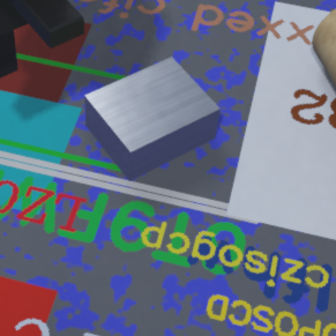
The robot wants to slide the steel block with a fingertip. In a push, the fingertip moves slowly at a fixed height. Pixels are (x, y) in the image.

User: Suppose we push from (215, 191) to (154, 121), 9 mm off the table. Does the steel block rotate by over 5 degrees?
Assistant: No.
